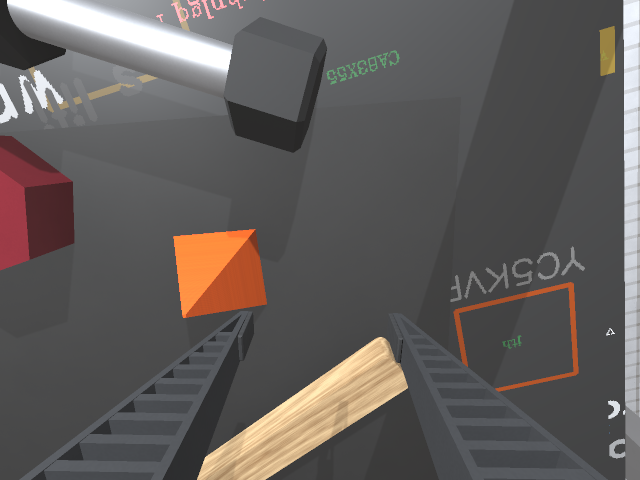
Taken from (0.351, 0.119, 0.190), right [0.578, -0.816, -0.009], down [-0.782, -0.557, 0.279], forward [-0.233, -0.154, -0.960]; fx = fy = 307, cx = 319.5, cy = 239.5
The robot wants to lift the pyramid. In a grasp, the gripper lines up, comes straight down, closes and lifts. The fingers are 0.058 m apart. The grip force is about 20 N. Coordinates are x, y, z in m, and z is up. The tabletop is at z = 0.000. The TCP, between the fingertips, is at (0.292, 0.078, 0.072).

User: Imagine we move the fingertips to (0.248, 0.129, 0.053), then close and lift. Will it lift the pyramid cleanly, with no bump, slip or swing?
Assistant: Yes.
